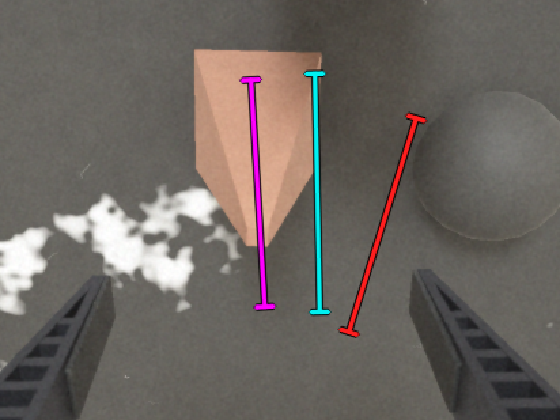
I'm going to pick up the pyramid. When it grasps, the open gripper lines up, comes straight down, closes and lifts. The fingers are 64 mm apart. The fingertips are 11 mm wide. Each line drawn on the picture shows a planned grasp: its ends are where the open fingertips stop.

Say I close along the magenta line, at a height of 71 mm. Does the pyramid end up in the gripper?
Yes.
